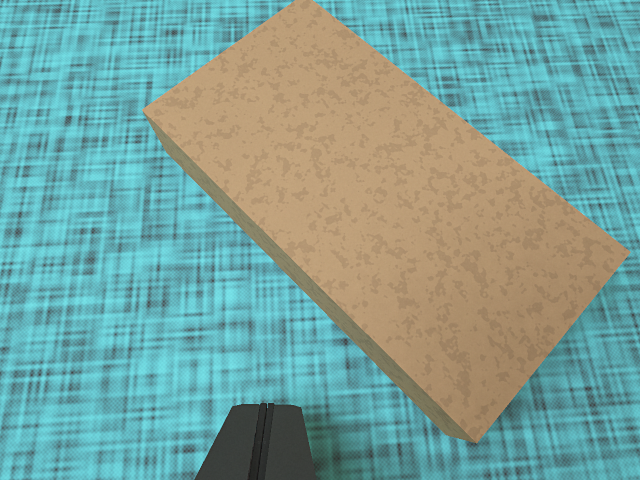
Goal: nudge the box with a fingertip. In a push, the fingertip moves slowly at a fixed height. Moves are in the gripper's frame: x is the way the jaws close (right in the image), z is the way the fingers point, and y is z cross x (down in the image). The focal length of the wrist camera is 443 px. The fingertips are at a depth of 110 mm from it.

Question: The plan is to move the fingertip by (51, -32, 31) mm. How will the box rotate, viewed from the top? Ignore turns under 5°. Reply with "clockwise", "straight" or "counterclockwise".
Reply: counterclockwise
